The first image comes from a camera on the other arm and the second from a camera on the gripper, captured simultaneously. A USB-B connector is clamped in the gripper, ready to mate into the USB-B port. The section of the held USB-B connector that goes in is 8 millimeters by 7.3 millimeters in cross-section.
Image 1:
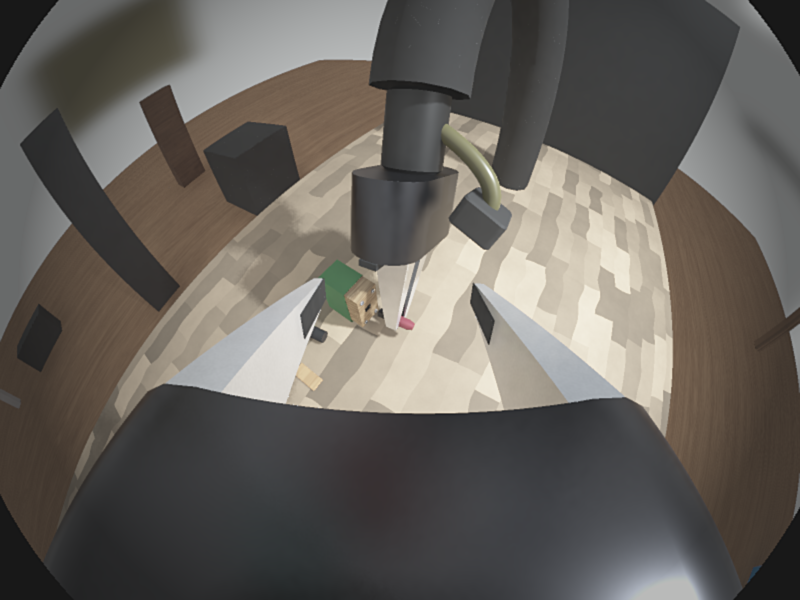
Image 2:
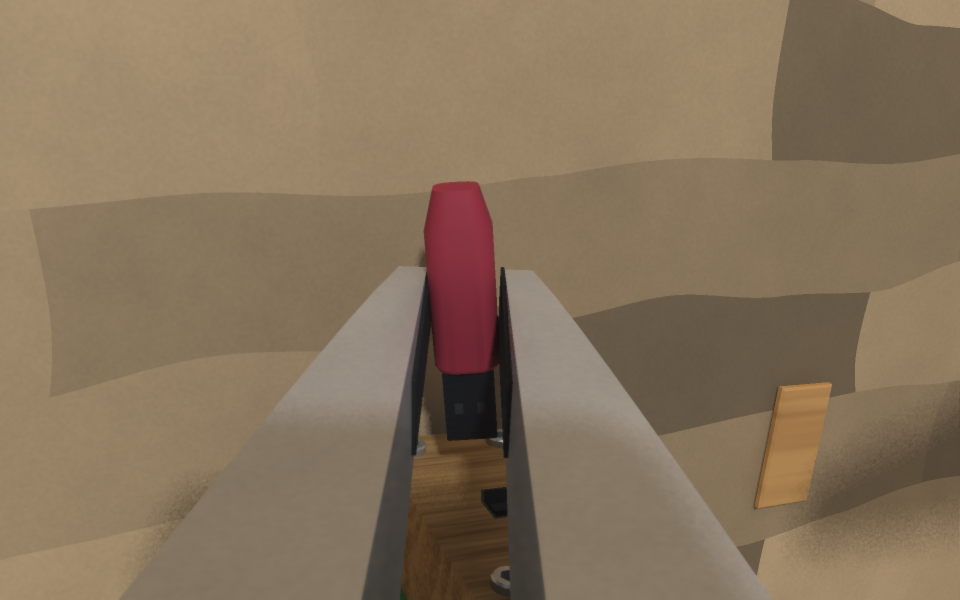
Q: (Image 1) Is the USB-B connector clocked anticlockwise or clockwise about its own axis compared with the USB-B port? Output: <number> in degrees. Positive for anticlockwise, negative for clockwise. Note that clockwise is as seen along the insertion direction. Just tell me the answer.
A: -22
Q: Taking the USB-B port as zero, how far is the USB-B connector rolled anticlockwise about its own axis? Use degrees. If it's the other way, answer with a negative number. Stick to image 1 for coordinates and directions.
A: -22
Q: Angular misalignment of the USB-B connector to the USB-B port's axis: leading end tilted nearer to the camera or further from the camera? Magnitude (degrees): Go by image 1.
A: nearer, 3°
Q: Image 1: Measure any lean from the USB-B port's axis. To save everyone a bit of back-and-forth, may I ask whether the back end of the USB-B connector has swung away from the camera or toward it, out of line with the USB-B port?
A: Away
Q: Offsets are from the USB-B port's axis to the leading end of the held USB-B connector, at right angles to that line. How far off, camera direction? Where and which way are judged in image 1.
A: 7.7 mm too far from the camera.
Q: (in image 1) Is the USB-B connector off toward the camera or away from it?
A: away
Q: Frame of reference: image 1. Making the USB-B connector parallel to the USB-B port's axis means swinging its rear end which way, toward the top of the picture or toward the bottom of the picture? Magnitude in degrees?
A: down, 9°
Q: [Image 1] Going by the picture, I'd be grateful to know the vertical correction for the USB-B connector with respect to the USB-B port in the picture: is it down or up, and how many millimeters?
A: Down, 2.5 mm
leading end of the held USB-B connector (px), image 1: (379, 312)
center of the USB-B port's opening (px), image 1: (367, 307)
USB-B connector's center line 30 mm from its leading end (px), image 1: (404, 323)
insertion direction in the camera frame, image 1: [-0.82, -0.49, 0.30]
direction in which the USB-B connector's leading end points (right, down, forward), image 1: [-0.91, -0.36, 0.22]
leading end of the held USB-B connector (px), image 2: (472, 429)
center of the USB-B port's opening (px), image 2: (510, 501)
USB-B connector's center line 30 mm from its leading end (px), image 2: (460, 251)
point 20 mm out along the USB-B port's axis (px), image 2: (524, 385)
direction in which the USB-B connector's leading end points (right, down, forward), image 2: [0.06, 0.94, 0.34]
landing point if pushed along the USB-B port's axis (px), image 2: (466, 485)
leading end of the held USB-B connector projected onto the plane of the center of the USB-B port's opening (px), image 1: (371, 307)
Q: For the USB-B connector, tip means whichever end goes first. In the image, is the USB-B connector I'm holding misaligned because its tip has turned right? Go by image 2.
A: Yes
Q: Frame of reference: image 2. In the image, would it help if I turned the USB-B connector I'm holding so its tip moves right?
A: No
